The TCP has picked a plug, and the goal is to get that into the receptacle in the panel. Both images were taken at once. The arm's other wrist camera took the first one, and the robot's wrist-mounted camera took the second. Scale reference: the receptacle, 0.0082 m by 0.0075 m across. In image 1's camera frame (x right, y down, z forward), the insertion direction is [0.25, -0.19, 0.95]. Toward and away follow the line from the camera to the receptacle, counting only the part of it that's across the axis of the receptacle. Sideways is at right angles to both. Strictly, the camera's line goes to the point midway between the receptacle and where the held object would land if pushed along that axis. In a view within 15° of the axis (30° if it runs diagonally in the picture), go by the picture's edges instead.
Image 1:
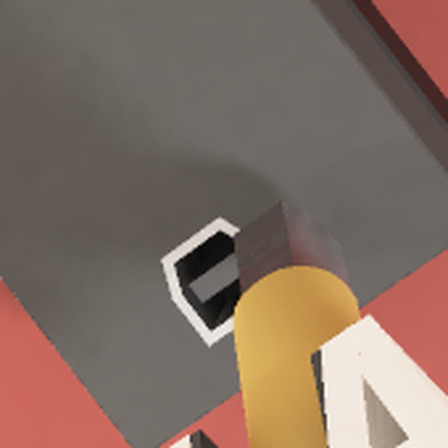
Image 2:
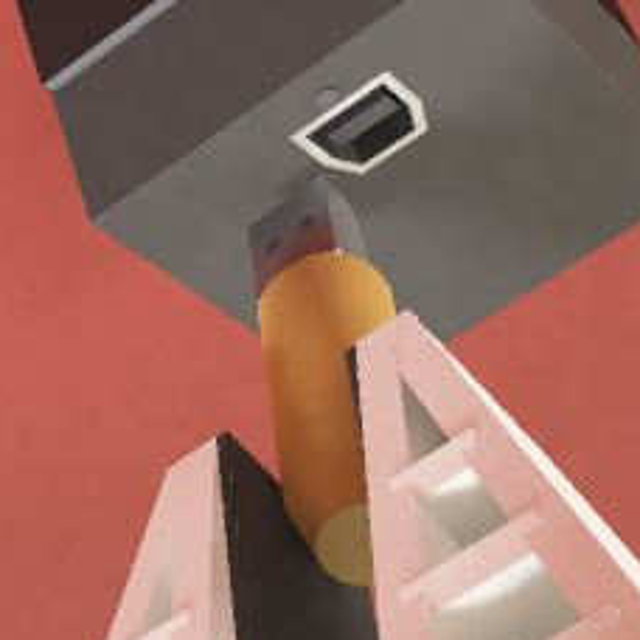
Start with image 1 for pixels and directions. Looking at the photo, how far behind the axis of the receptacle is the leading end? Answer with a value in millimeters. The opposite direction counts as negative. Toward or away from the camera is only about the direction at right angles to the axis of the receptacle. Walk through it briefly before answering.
Image 1: leading end at [281, 242], receptacle at [220, 277]
Image 2: leading end at [310, 227], receptacle at [366, 128]
Let g be the gap along the axis, d the offset away from image 1's camera, and s the offset to the right in image 1
s ≈ 3.5 mm
In image 1 it looks -5.6 mm out along the axis: 0.28 g + 0.96 d - 0.03 s = -5.6
In image 2 it looks 5.9 mm out along the axis: 0.78 g - 0.43 d - 0.46 s = 5.9
Solving: g = 5.6 mm, d = -7.4 mm
Answer: -7.4
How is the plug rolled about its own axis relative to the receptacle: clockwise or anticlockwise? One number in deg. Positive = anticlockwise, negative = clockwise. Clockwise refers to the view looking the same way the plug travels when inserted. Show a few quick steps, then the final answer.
Across its leading end, its midline runs from [247, 266] to [316, 218]
Matched to the receptacle, that would run from [247, 266] to [316, 218]
So it's rolled about 0°
Answer: 0
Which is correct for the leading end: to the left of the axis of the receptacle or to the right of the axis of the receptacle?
right
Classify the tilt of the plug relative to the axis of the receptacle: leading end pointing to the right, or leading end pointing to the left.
left
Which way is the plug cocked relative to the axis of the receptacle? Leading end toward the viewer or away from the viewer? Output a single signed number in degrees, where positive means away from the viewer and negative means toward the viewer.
-12
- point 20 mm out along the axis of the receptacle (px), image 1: [188, 334]
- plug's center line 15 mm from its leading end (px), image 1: [298, 334]
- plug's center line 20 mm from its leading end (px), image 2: [335, 361]
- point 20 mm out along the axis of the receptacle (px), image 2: [444, 306]
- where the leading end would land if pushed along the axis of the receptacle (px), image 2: [291, 179]
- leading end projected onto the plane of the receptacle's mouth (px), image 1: [288, 228]
